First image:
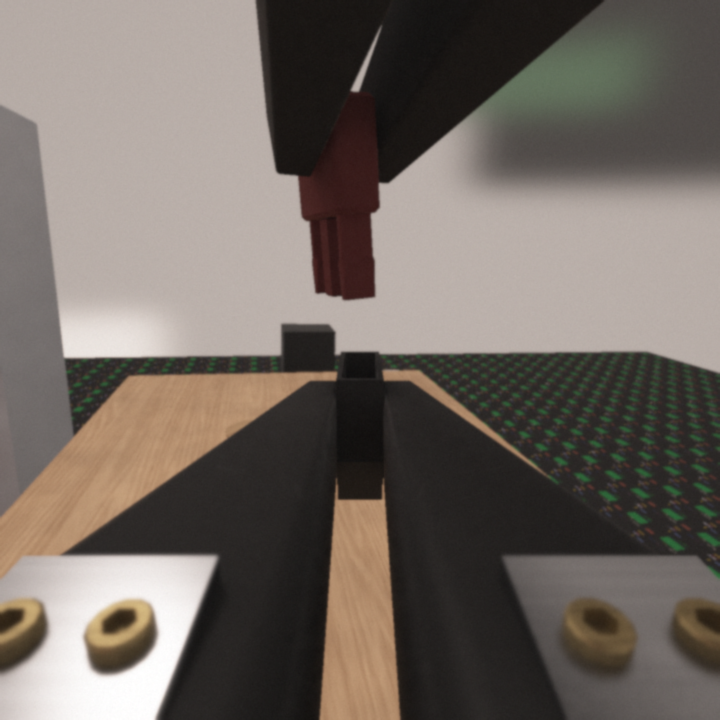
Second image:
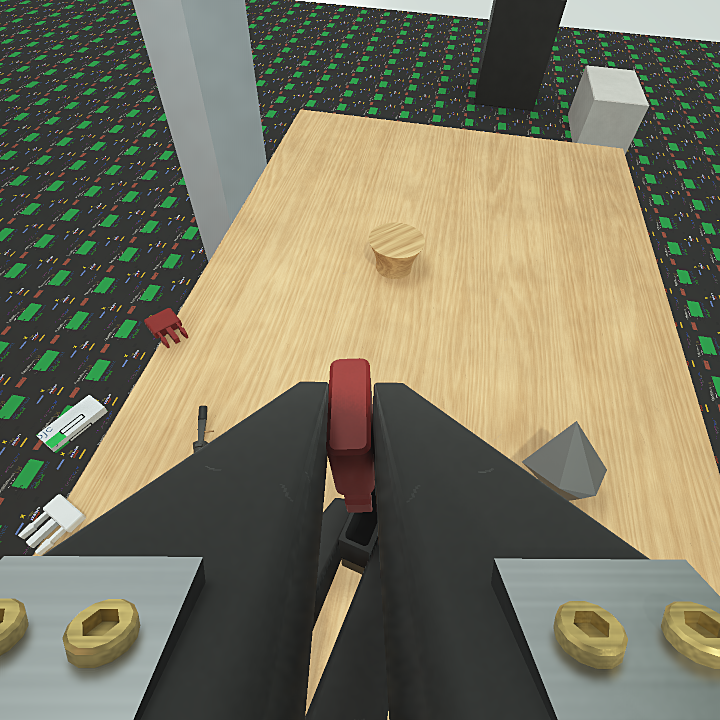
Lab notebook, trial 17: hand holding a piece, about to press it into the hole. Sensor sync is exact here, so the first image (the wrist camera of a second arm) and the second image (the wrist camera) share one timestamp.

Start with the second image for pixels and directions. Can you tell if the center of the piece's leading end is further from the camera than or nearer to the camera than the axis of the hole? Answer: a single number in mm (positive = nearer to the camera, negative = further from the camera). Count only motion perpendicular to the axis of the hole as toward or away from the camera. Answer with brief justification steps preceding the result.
The second image: tip at (359, 477), hole at (370, 506)
The first image: tip at (343, 295), hole at (359, 364)
Let g be the gap along the axis, d the offset away from the second image's camera, and s the offset to the right in the second image
s ≈ -3.4 mm
In the second image it looks 8.4 mm out along the axis: 0.37 g + 0.93 d + 0.03 s = 8.4
In the first image it looks 16.8 mm out along the axis: 0.97 g + 0.24 d + 0.1 s = 16.8
Solving: g = 17.1 mm, d = 2.3 mm
Answer: -2.3
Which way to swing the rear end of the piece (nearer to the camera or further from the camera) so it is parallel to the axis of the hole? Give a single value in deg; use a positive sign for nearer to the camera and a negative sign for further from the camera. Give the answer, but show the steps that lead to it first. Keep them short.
Tip at (359, 477)
30 mm back along its center line: (352, 425)
If it were straight, that would be at (358, 427)
The difference has a component of 2.5 px further from the camera
At about 3.35 px/mm, that's 2.5 / 3.35 = 0.7 mm
Its rear end leans asin(0.7 / 30) = 1° that way, so its tip points nearer to the camera
Answer: +1
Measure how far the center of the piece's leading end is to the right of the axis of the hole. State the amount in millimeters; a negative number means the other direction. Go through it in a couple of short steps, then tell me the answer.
Tip at (359, 477), hole at (370, 506)
Gap along the axis ≈ 17.1 mm
Pushed straight in, it lands at (360, 499)
Its miss has a component of 10.1 px to the left
Scale that way ≈ 2.98 px/mm
Offset = 10.1 / 2.98 = 3.4 mm
Answer: -3.4
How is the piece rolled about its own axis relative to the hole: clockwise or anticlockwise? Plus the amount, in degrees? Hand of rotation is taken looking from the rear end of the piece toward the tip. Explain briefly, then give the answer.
Across its tip, its midline runs from (347, 477) to (371, 477)
Matched to the hole, that would run from (348, 473) to (370, 481)
So it's rolled about 23° anticlockwise
Answer: Anticlockwise, 23 degrees
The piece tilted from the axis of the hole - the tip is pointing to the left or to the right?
Right
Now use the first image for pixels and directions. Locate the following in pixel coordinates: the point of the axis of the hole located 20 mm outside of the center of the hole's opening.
(359, 283)
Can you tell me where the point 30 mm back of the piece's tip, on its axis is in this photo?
(333, 162)
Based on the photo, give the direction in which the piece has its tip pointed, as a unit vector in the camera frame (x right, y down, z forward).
[0.06, 0.97, 0.25]
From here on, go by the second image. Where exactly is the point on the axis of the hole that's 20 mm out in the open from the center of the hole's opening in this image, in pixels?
(370, 481)
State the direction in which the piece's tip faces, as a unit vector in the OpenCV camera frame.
[0.06, 0.64, 0.76]
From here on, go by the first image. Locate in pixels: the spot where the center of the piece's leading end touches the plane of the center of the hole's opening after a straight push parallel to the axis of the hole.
(343, 363)
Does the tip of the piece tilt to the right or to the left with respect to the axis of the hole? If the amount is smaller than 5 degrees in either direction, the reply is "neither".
neither
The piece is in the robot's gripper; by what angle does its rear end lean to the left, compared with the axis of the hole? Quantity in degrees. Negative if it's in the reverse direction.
+3
